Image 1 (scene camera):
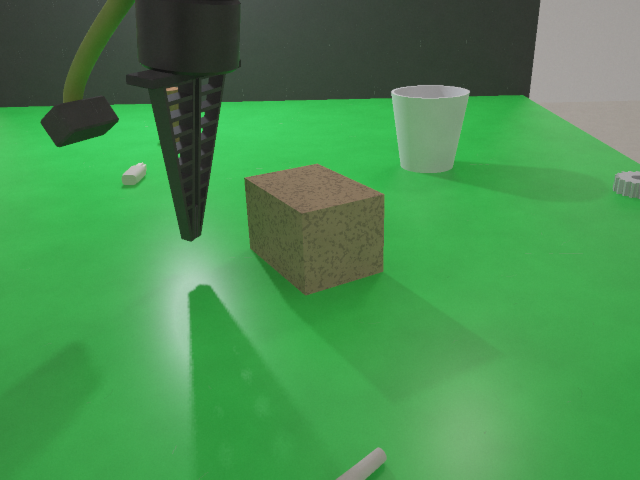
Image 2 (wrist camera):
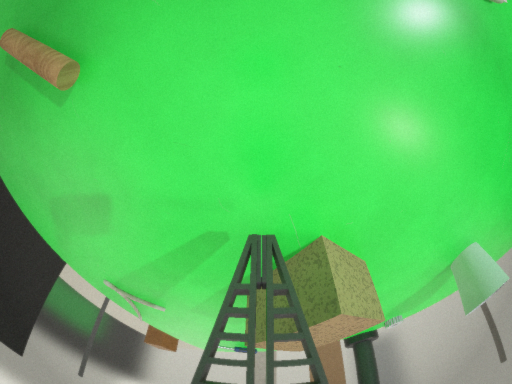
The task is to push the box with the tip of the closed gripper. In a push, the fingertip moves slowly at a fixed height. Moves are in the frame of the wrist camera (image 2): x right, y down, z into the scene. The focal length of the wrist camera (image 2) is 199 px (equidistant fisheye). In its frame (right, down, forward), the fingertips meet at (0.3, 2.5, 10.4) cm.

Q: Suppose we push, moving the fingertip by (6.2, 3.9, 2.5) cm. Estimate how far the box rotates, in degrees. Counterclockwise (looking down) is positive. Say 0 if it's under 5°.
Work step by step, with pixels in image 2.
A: The push goes from (261, 239) to (343, 278).
In image 2, it goes mostly right.
The center of mass is at (310, 306). Projected to the push's height, it's at (309, 300).
The push's line passes above the center of mass.
Pushing right, above the center of mass, turns it clockwise.
Answer: -35

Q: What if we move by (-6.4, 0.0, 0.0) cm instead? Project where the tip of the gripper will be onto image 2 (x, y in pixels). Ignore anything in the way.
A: (151, 234)

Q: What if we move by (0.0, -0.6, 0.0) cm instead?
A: (261, 227)
